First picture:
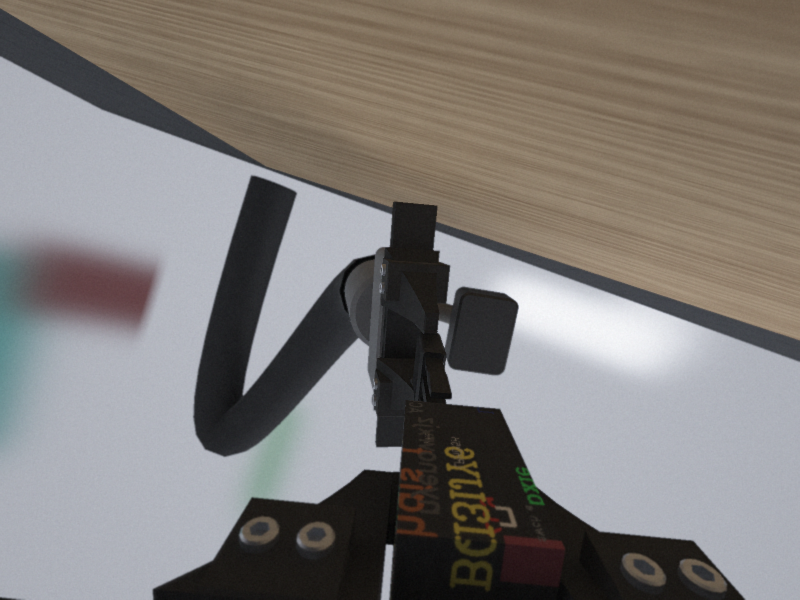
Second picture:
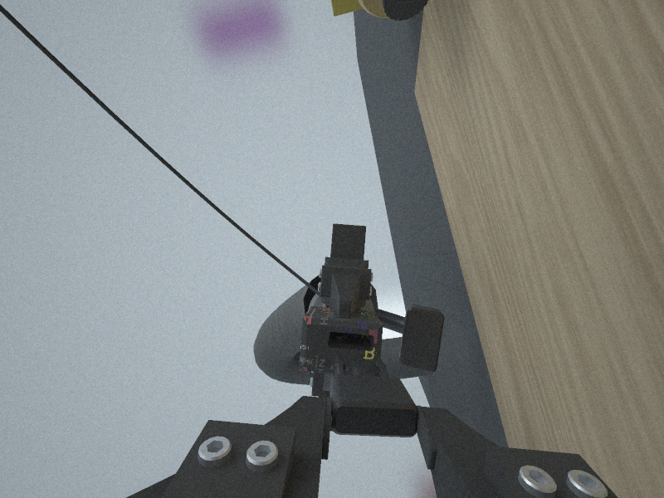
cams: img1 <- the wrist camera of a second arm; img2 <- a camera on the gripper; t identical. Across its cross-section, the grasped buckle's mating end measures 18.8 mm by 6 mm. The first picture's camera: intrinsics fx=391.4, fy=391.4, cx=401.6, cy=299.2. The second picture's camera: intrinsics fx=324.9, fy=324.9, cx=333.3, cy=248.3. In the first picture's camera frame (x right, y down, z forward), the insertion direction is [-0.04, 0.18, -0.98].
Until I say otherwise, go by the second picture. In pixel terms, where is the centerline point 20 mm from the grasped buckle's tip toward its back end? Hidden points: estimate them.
(363, 382)
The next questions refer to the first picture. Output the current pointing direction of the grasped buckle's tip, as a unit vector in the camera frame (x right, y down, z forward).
[0.02, 0.25, -0.97]
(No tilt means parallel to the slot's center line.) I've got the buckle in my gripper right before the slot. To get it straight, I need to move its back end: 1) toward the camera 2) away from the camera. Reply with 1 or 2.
2
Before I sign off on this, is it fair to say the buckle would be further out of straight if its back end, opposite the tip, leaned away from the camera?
No
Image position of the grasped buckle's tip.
(438, 420)
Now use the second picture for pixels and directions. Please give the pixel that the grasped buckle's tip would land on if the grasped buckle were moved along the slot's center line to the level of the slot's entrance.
(355, 354)
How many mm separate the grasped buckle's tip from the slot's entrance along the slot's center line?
10.8 mm
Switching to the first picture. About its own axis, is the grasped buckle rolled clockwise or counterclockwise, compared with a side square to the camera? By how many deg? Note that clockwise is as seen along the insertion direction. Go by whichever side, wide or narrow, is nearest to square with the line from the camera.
counterclockwise, 16 deg
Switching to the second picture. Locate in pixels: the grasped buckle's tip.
(356, 361)
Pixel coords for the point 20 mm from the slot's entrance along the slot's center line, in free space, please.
(353, 353)
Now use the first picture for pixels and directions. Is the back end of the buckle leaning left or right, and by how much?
Left, 2°
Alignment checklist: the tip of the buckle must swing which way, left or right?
left
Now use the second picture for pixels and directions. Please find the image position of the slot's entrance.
(351, 341)
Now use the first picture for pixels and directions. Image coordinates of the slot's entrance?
(459, 450)
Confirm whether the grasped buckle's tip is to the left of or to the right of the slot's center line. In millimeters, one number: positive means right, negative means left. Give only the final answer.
-4.5
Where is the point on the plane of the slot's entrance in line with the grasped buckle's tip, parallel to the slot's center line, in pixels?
(440, 440)
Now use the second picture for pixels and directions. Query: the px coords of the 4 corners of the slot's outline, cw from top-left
(329, 331), (374, 335), (373, 351), (327, 347)
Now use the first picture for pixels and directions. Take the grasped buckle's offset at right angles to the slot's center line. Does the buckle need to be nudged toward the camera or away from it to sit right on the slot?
Away from it
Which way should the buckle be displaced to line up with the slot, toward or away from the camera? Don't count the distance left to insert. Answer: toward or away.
away
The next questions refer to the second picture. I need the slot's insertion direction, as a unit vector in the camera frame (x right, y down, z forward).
[0.02, 0.06, 1.00]
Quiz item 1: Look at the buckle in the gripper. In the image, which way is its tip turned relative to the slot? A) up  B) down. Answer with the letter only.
A
